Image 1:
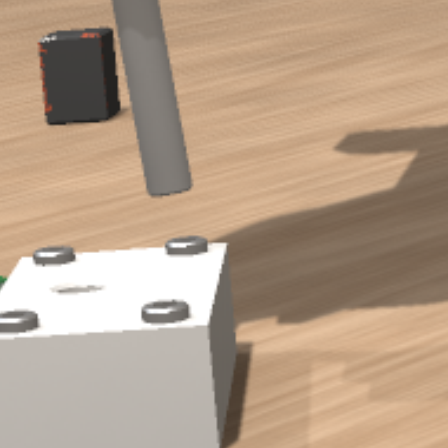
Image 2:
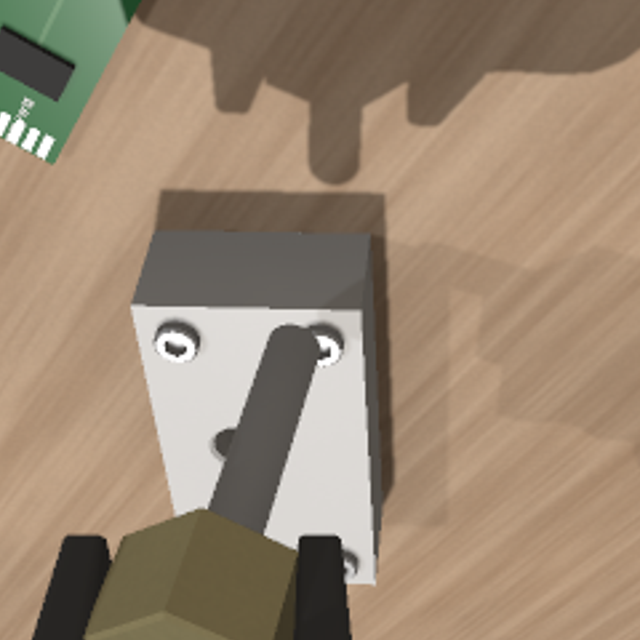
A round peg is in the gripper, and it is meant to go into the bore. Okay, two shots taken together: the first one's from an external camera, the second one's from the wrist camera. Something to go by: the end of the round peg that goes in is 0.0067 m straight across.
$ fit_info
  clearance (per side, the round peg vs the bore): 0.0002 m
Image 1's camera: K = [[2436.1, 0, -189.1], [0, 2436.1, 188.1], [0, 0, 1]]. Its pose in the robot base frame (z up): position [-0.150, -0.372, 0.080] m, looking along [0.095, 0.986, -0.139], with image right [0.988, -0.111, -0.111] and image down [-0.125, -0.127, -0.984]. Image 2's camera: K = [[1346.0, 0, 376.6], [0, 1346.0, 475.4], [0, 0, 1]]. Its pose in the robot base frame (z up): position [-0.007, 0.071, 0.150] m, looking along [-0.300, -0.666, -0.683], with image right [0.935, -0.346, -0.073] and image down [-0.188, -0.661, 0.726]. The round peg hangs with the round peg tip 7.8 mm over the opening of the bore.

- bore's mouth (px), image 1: (80, 286)
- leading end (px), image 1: (170, 192)
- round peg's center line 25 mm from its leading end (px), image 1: (139, 24)
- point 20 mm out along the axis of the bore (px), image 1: (66, 143)
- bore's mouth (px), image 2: (238, 448)
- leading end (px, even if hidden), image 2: (295, 343)
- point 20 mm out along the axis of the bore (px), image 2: (216, 554)
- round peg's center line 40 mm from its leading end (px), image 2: (214, 584)
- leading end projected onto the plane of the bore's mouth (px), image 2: (302, 303)
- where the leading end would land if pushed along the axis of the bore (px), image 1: (175, 244)
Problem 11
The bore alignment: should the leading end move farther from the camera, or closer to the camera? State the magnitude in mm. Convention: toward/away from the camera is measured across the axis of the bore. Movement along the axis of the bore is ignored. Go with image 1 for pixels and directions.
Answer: closer, 25.9 mm
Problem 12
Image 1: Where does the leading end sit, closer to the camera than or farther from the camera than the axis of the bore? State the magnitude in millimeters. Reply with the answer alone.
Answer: farther, 25.9 mm
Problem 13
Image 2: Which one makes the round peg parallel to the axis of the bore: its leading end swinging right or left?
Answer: left
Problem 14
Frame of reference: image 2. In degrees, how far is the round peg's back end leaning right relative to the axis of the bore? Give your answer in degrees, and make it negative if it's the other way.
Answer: -6
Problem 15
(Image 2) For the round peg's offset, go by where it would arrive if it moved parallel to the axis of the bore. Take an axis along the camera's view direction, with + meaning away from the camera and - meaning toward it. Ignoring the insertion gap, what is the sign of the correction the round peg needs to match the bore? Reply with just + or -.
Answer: +
